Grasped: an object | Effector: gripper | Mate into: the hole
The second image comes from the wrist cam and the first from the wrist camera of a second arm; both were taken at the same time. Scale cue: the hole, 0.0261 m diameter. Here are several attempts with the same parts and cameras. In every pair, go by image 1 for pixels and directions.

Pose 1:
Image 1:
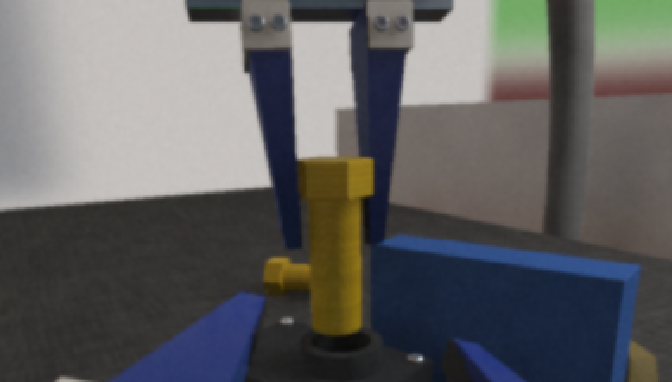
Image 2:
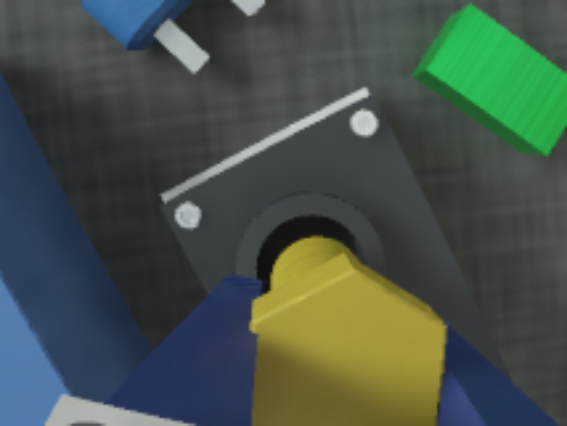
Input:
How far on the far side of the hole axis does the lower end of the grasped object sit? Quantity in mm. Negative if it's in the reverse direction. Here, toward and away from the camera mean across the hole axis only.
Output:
1
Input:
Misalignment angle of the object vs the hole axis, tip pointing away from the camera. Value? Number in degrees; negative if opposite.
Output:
0
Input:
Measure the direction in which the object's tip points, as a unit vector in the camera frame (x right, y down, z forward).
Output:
[0.02, 0.96, 0.29]

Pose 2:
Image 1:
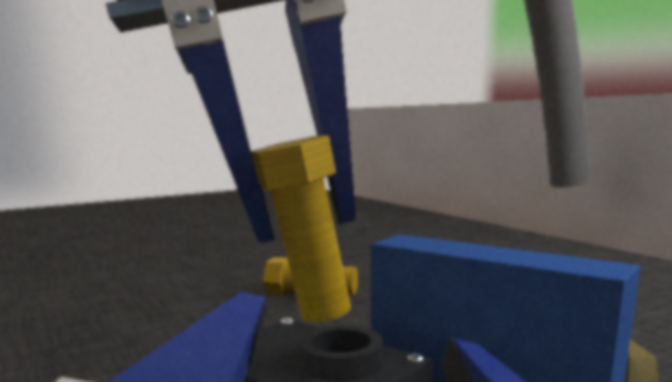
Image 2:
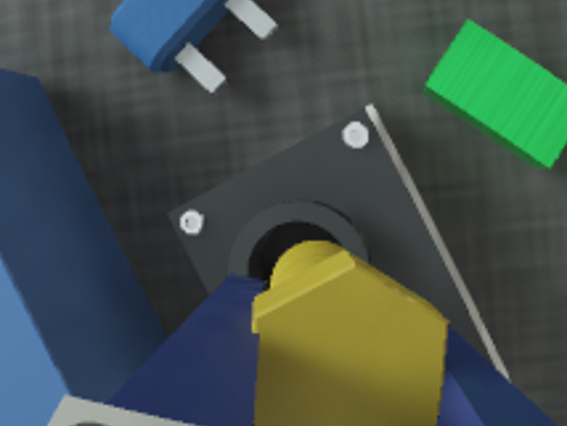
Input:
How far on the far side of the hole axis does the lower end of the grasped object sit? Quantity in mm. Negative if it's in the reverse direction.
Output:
-1
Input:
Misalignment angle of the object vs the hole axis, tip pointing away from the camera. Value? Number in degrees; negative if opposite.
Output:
2
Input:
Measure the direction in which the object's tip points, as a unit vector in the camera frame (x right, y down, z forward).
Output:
[0.20, 0.93, 0.32]

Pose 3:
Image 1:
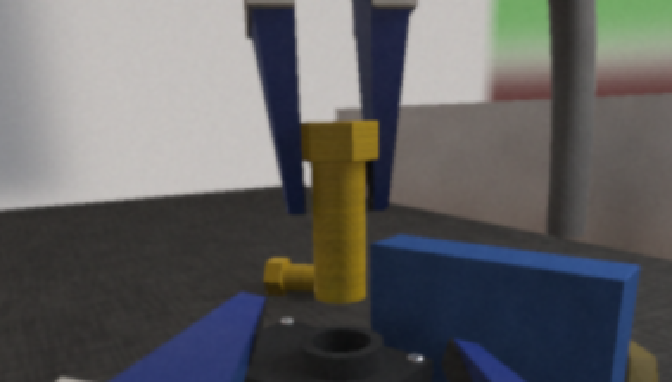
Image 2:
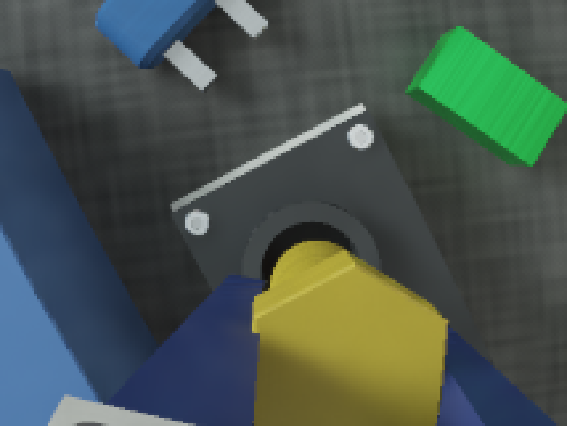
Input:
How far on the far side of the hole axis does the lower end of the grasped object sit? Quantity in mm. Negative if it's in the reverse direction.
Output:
0
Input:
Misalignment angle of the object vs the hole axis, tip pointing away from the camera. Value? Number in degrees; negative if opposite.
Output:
0
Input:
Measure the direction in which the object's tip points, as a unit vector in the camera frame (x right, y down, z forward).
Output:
[0.02, 0.96, 0.29]

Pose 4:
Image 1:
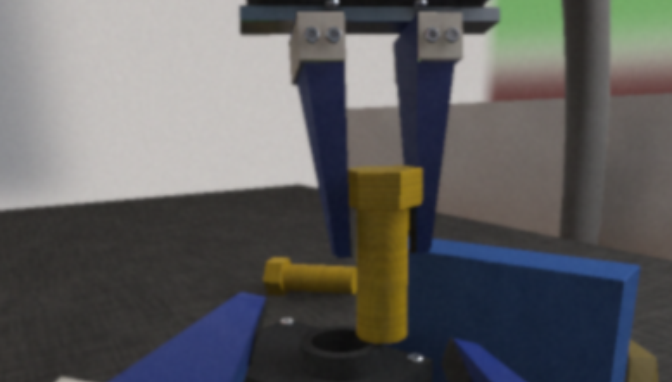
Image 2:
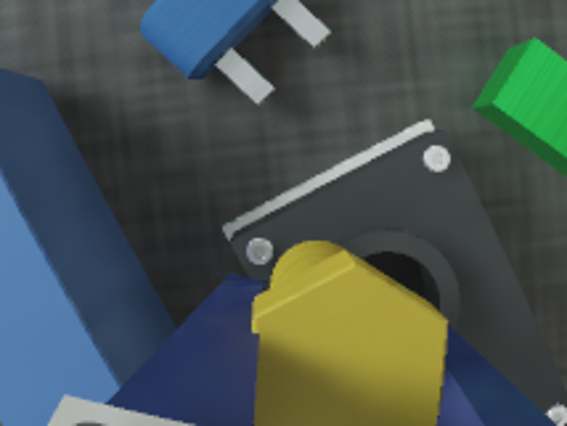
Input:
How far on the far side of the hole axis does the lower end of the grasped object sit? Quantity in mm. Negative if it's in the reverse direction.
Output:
2
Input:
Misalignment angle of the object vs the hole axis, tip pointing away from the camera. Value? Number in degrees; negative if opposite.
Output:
0
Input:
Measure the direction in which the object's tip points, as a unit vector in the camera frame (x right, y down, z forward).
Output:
[0.02, 0.96, 0.29]

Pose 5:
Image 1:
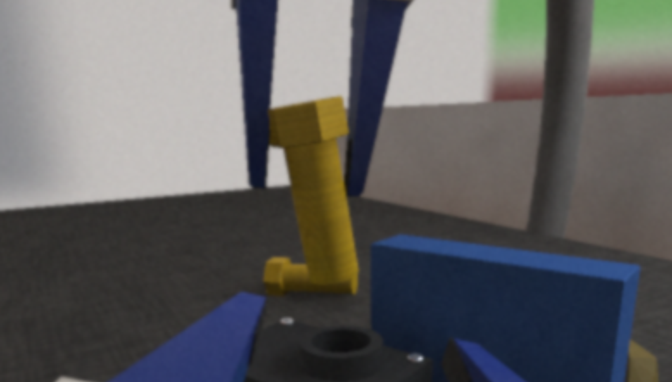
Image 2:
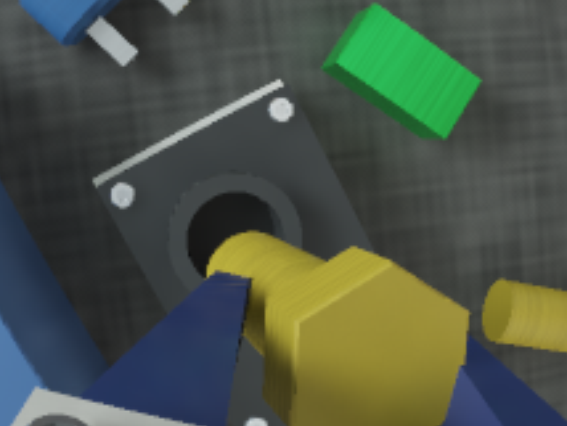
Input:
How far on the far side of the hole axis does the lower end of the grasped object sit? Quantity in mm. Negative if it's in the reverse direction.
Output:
4
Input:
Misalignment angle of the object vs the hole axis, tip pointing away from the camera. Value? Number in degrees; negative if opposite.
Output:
3
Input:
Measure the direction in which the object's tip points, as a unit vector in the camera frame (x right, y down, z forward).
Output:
[0.17, 0.93, 0.33]
